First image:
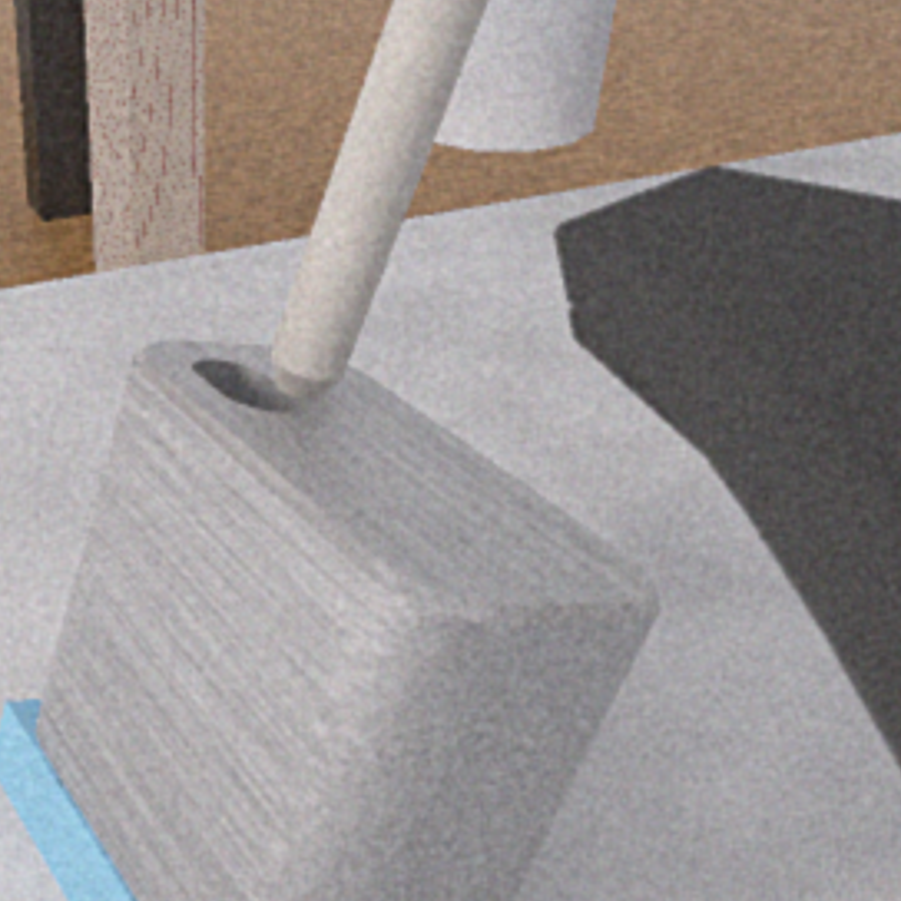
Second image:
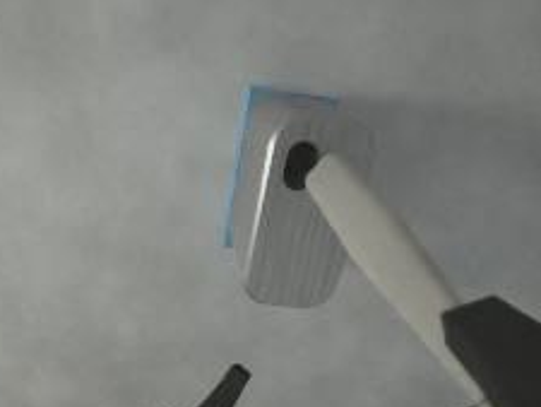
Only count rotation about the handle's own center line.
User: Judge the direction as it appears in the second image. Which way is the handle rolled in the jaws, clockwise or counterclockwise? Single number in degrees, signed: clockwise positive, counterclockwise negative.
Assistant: -26.6
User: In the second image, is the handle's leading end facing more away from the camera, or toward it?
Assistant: Away
